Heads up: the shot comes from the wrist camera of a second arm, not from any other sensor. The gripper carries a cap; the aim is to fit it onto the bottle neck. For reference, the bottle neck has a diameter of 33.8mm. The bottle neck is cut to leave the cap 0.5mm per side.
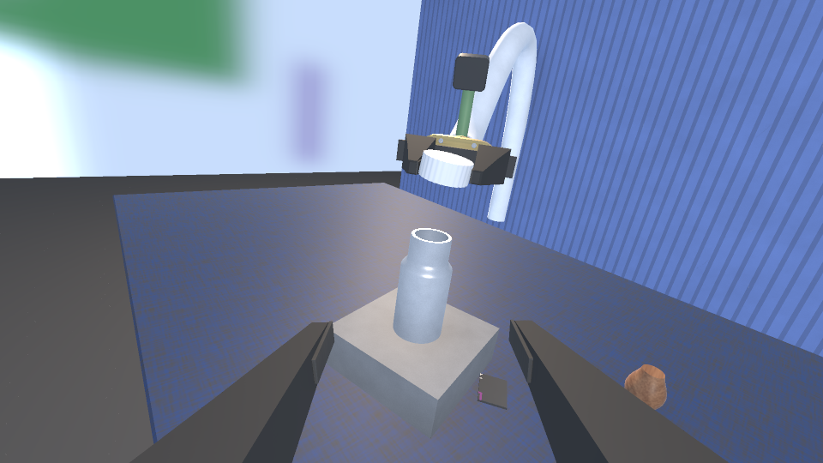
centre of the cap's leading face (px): (443, 178)
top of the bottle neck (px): (431, 235)
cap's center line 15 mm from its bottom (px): (448, 159)
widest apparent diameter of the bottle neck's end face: 40 px
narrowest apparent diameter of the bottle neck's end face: 13 px
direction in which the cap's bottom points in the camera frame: [-0.22, 0.88, 0.41]
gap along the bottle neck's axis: 45 mm
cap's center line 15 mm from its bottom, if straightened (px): (446, 159)
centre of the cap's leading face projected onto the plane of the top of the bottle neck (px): (434, 232)

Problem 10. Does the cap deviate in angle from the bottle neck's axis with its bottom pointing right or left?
left

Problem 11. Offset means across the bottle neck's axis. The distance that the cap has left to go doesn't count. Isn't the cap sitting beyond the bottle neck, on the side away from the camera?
Yes

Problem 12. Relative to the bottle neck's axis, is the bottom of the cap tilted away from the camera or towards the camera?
away

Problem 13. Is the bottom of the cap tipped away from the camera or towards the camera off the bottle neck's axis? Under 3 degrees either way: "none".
away

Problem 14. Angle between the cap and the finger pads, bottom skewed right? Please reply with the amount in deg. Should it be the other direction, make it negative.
-6.4
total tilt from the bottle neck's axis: 7.5 degrees
